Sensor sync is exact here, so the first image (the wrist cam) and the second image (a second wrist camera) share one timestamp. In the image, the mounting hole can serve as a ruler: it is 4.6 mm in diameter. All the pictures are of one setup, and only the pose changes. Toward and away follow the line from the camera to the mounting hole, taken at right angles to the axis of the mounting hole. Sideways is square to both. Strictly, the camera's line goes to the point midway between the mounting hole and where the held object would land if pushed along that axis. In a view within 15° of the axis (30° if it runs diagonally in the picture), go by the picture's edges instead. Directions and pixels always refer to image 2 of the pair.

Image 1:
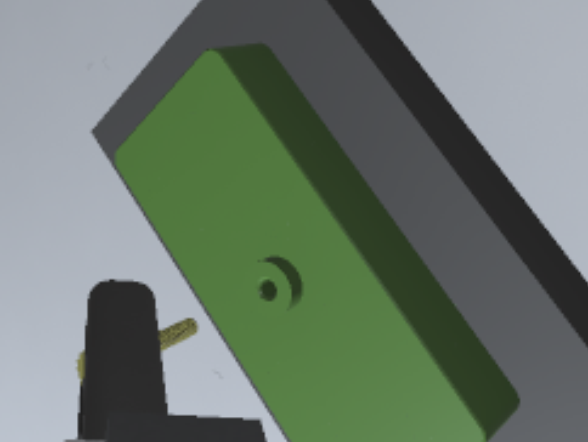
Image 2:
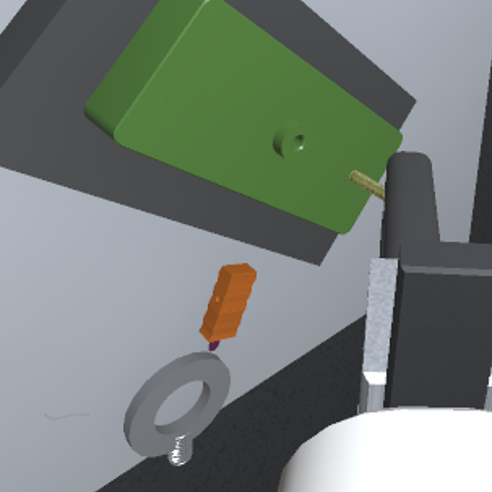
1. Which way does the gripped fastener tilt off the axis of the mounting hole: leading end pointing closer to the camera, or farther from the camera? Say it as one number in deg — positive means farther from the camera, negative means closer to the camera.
0

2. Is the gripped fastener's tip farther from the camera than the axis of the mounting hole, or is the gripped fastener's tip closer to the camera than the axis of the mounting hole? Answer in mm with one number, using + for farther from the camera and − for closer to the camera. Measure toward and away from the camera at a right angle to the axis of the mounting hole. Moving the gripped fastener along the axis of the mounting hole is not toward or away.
0.0

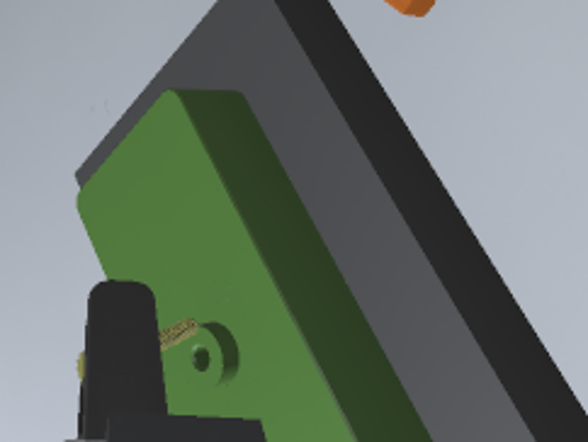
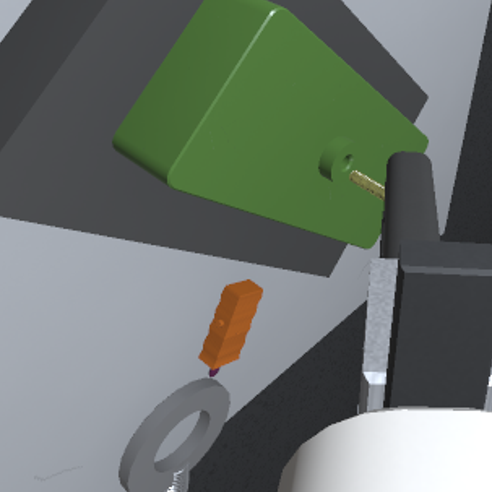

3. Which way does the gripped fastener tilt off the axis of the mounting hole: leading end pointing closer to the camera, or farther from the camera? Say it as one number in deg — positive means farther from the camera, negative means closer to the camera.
10

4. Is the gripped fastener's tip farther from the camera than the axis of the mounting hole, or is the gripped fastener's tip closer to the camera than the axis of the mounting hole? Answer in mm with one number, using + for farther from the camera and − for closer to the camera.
6.5
